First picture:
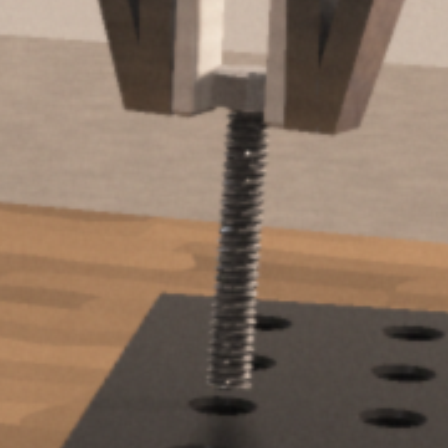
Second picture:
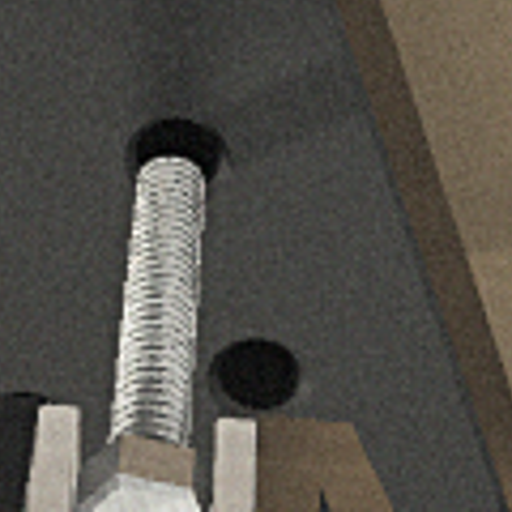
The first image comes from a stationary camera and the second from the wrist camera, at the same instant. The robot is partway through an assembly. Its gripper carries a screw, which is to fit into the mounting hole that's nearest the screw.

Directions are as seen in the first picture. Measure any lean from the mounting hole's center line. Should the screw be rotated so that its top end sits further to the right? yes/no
no
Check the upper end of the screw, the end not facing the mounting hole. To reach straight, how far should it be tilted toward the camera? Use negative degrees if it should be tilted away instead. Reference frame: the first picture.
3.0°
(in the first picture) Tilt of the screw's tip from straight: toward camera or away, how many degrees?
Toward, 3.0°
